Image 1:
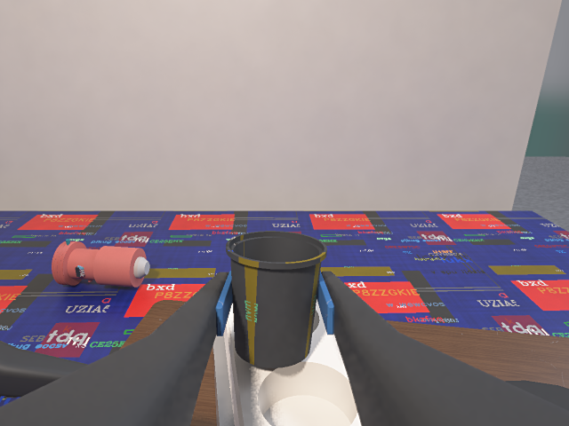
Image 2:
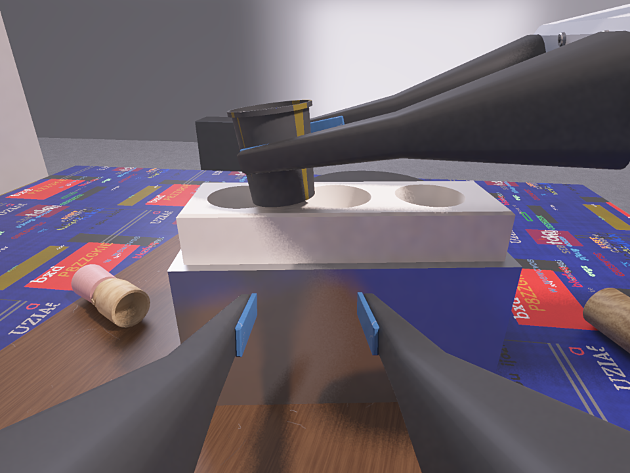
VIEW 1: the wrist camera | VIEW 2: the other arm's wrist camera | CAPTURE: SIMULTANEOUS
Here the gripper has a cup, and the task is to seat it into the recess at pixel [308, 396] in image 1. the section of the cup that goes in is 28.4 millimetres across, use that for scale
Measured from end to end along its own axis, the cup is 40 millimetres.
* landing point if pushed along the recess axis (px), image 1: [272, 349]

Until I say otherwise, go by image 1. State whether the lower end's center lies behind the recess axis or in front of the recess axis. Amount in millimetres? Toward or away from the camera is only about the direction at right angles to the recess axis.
22.1 mm behind

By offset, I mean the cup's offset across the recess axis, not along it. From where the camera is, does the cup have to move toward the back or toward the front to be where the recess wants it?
front
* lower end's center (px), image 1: [272, 345]
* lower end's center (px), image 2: [283, 196]
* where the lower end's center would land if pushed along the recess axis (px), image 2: [284, 201]
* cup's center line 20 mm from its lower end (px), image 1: [274, 296]
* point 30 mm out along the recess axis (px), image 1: [312, 320]
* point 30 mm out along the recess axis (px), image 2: [338, 131]
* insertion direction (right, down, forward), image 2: [0.00, 0.90, 0.43]
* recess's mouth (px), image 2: [336, 195]
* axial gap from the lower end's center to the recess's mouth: 2.1 mm

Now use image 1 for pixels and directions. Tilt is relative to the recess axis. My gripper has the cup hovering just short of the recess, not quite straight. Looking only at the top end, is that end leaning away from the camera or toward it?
Away from the camera.

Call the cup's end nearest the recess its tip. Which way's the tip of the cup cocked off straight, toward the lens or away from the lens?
Toward

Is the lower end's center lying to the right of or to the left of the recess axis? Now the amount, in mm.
13.0 mm left

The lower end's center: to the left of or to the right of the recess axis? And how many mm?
13.0 mm left
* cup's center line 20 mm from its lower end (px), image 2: [277, 152]
